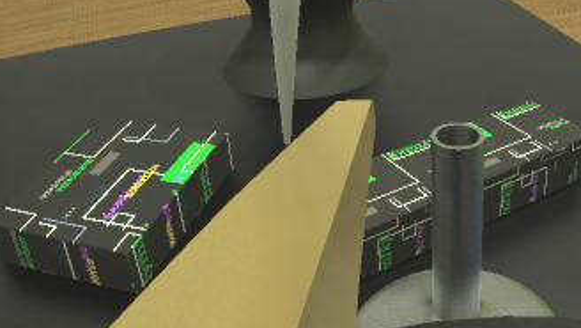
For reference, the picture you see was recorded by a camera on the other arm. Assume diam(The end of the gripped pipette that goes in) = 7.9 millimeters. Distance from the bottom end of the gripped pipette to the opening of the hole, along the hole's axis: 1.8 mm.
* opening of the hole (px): (457, 135)
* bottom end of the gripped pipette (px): (287, 142)
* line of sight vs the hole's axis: 60.8°
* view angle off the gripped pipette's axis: 43.0°
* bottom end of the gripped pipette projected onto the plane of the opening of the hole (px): (288, 148)

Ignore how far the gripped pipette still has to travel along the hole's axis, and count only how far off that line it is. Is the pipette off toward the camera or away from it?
toward

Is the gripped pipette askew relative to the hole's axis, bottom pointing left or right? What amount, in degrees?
left, 4.9°

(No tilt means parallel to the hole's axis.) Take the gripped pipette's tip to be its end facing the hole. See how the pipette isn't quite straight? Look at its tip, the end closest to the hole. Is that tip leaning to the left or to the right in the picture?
Left

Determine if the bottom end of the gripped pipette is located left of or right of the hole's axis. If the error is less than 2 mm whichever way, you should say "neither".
left

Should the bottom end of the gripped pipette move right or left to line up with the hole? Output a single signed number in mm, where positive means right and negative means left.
41

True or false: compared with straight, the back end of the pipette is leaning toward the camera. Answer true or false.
true
